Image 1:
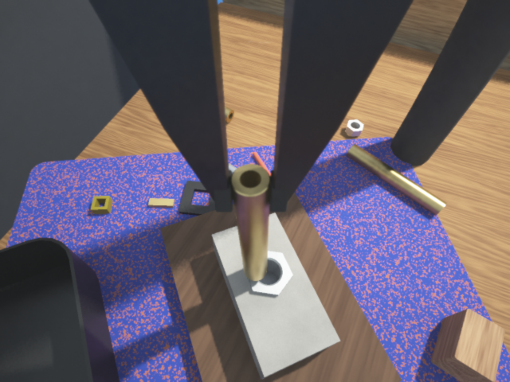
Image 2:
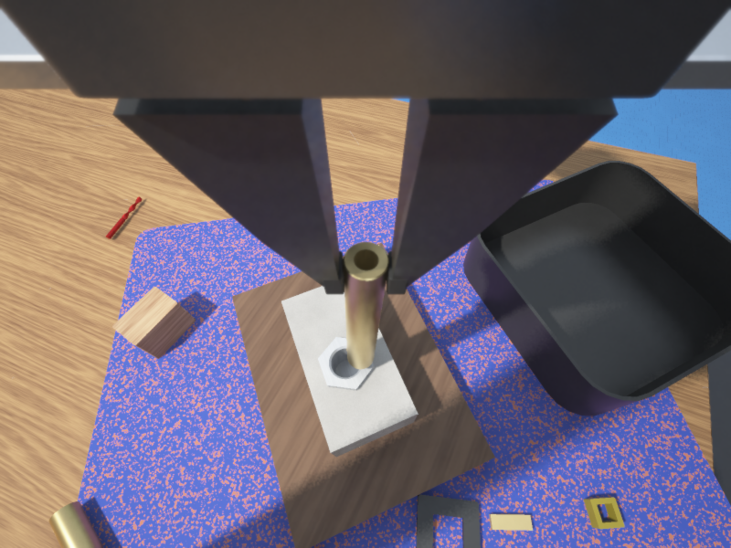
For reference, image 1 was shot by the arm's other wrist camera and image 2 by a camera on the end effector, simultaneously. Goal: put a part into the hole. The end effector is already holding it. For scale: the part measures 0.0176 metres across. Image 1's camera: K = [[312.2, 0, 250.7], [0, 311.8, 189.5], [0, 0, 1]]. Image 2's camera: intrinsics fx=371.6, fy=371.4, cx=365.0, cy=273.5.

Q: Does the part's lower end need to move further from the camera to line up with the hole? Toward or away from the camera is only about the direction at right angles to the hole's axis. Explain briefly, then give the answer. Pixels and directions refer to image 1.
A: Image 1: lower end at (255, 269), hole at (268, 271)
Image 2: lower end at (360, 356), hole at (345, 362)
Let g be the gap along the axis, d the offset away from image 1's camera, and s the offset to the right in image 1
s ≈ -9.9 mm
In image 1 it looks -1.1 mm out along the axis: 0.34 g + 0.94 d + 0.06 s = -1.1
In image 2 it looks 1.0 mm out along the axis: 0.3 g - 0.84 d + 0.45 s = 1.0
Solving: g = 8.3 mm, d = -3.5 mm
So: yes
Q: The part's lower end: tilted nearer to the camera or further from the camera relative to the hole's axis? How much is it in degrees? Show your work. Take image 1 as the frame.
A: If it were straight, the part would be seen about 19° from end-on
It's seen about 19° from end-on
Its back end leans 19 - 19 = 0°
So: 0°
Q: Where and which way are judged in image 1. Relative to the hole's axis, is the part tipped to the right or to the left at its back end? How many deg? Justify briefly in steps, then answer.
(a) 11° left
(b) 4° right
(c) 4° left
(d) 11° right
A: Lower end at (255, 269)
50 mm back along its center line: (253, 241)
If it were straight, that would be at (259, 241)
The difference has a component of 5.1 px to the left
At about 1.62 px/mm, that's 5.1 / 1.62 = 3.1 mm
Its back end leans asin(3.1 / 50) = 4° that way, so its lower end points to the right
So: c
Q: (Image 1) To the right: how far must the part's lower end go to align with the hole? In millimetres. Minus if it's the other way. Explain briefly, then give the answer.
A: Lower end at (255, 269), hole at (268, 271)
Gap along the axis ≈ 8.3 mm
Pushed straight in, it lands at (254, 272)
Its miss has a component of 12.8 px to the left
Scale that way ≈ 1.3 px/mm
Offset = 12.8 / 1.3 = 9.8 mm
So: +9.8
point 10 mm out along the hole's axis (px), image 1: (269, 266)
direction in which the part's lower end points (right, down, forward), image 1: [0.03, 0.55, 0.83]
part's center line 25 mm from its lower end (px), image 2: (361, 342)
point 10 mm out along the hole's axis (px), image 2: (344, 357)
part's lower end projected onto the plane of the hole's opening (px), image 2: (361, 359)
